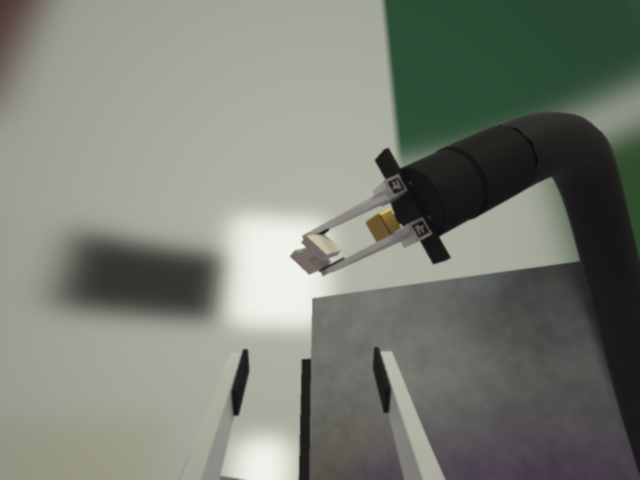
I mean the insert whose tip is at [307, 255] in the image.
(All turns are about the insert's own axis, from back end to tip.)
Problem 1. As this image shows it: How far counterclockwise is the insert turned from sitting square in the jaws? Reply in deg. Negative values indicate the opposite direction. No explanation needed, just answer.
20
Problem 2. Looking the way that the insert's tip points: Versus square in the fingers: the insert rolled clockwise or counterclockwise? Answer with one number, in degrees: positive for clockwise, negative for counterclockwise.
20
